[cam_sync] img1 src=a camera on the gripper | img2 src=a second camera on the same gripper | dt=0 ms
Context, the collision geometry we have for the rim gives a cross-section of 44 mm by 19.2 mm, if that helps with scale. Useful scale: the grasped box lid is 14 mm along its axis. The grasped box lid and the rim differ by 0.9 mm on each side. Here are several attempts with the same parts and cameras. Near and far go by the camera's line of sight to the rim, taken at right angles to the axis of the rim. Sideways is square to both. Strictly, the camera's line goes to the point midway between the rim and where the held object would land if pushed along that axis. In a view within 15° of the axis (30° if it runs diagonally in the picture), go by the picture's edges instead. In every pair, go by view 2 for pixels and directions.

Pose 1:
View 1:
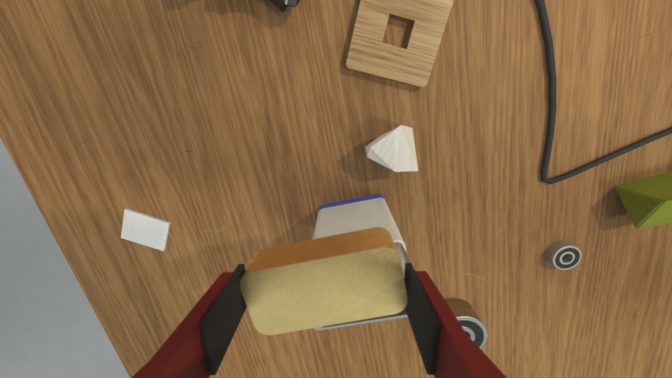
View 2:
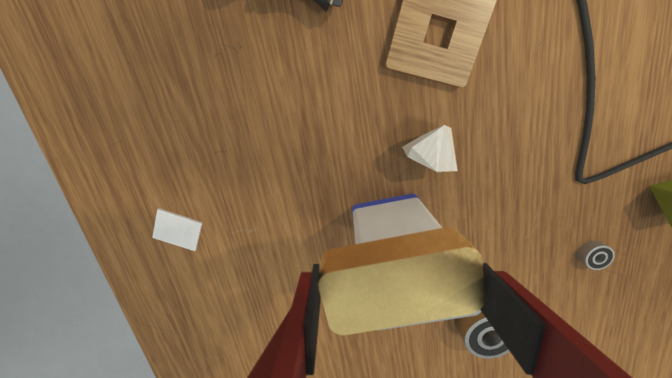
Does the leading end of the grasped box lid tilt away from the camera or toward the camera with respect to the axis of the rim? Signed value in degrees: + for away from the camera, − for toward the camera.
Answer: +1
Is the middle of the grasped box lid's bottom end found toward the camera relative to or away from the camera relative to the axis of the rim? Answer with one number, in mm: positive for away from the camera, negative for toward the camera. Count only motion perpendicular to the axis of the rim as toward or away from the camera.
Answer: -23.2
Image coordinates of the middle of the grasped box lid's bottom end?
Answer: (392, 267)
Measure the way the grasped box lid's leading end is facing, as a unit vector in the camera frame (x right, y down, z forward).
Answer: [0.01, -0.28, 0.96]

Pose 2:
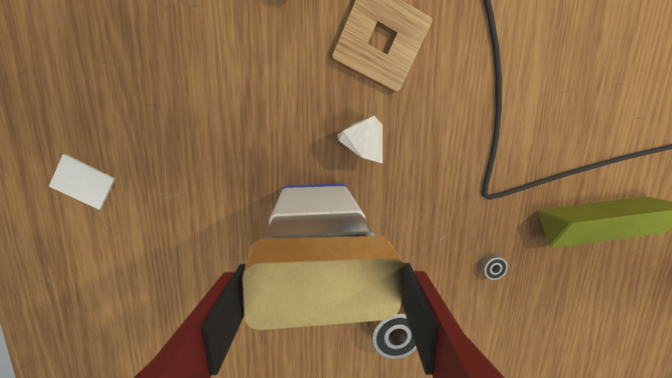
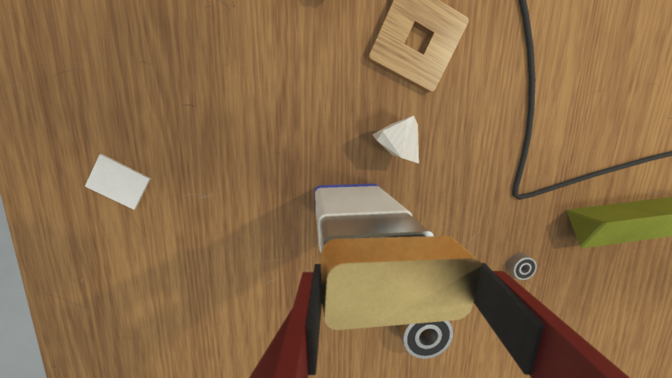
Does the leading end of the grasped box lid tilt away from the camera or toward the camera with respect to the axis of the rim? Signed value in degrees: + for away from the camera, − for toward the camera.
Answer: -7
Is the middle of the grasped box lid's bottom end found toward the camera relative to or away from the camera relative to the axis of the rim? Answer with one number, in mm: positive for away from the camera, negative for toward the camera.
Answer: -2.4
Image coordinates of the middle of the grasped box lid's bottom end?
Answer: (388, 266)
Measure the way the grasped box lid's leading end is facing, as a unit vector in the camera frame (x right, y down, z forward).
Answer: [-0.16, -0.32, 0.93]
